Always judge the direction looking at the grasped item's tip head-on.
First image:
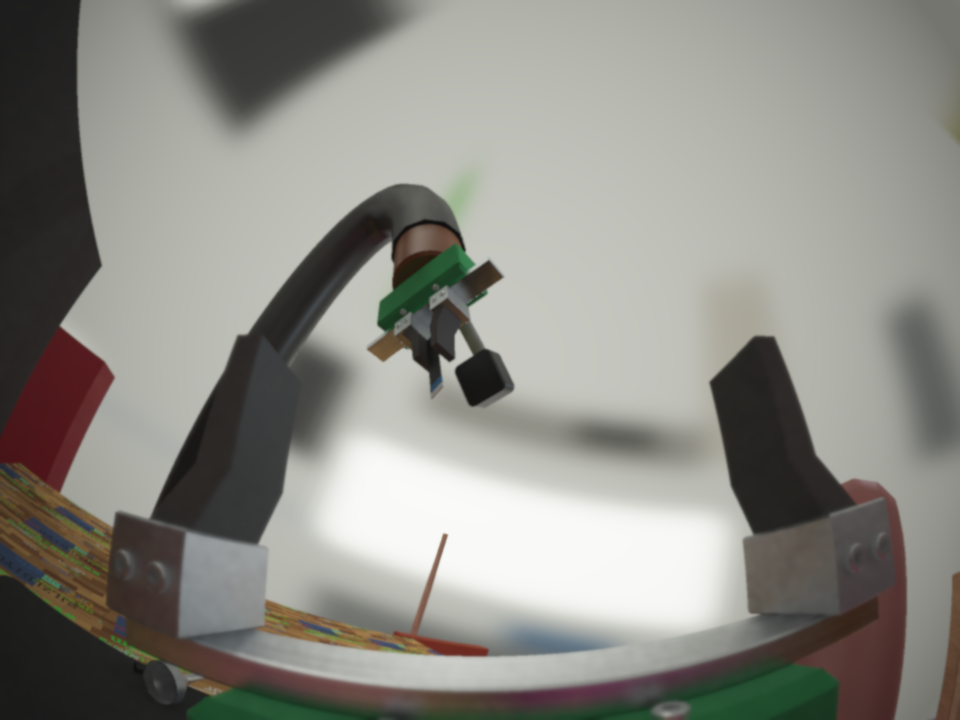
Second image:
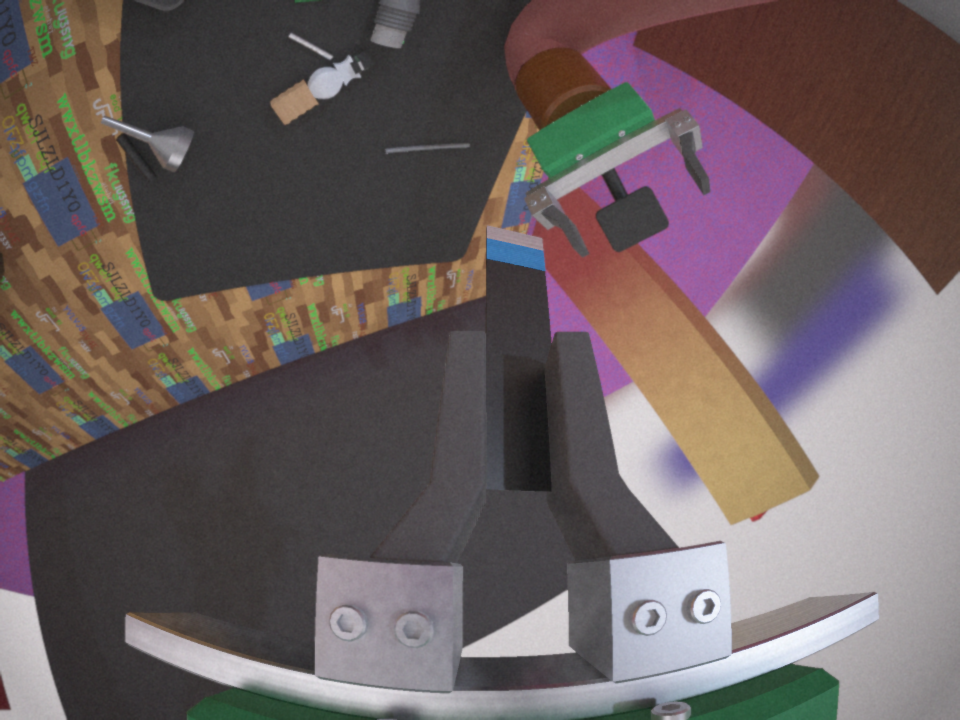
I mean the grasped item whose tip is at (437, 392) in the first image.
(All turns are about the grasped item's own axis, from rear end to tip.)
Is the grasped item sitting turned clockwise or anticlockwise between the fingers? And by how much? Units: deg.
Anticlockwise, 16.1°
